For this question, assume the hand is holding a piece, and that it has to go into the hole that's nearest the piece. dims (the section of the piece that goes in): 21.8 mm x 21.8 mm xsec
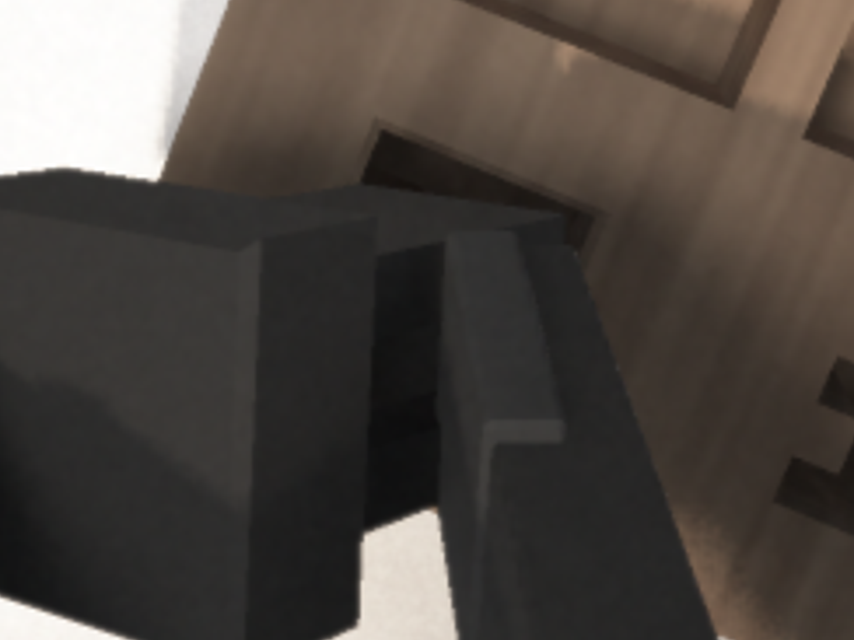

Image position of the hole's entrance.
[444, 278]
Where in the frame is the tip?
[452, 317]
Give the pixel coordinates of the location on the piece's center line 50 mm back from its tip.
[87, 416]
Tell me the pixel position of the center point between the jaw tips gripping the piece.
[196, 359]
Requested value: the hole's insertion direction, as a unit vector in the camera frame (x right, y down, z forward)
[0.15, -0.09, 0.98]
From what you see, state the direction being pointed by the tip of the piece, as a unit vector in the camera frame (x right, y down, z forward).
[0.62, -0.03, 0.78]
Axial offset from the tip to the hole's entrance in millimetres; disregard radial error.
Can't tell exactly from nearly end-on: probably 2 to 24 mm. A side view would help.
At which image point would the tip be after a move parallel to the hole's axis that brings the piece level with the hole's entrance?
[457, 281]
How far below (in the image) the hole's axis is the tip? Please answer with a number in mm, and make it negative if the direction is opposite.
0
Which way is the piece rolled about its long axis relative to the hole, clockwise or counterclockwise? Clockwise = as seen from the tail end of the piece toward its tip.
counterclockwise
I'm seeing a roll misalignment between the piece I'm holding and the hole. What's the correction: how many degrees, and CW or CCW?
20° CW
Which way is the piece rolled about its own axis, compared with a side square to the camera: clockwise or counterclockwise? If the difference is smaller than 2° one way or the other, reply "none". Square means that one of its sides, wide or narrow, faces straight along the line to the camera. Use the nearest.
clockwise
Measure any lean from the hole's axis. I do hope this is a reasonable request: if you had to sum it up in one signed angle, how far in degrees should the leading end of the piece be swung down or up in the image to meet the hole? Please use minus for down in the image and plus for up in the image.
+3°
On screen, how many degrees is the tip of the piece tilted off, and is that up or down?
3°, down
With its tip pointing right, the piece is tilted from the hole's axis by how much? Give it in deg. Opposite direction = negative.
30
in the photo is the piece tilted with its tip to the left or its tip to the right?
right
